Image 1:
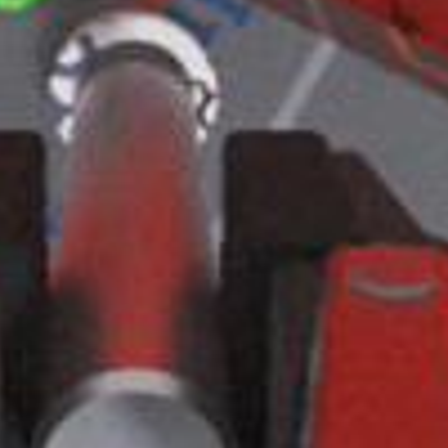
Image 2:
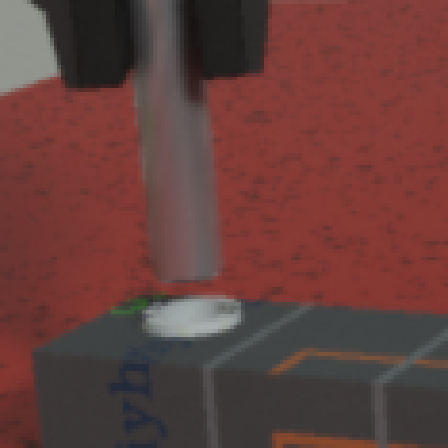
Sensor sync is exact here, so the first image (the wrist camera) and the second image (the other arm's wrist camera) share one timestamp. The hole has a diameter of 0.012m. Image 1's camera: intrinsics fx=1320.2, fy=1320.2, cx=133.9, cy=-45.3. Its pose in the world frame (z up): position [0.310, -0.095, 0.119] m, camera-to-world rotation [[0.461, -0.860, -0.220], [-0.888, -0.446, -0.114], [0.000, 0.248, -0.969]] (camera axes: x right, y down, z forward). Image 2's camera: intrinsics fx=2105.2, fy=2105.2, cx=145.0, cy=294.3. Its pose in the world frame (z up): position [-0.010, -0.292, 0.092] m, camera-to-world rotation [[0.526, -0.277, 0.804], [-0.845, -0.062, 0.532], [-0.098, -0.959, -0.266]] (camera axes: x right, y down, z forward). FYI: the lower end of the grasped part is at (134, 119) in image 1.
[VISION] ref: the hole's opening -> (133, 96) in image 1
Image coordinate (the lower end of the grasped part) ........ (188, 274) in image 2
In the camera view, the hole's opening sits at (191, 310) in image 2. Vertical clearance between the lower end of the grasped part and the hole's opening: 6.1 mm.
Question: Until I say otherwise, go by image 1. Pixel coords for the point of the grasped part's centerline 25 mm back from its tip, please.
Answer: (134, 241)
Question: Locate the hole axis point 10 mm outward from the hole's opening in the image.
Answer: (133, 135)
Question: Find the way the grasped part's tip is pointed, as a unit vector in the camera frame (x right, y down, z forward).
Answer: [0.00, -0.25, 0.97]
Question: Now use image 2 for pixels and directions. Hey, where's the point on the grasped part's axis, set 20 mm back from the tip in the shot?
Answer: (176, 154)
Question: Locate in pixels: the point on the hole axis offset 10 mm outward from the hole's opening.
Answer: (185, 251)
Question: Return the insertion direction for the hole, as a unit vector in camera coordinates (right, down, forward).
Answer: [0.10, 0.96, 0.27]
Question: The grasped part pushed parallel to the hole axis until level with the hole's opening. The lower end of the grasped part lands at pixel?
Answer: (191, 310)
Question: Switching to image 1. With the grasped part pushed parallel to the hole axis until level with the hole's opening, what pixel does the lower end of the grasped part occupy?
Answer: (134, 97)
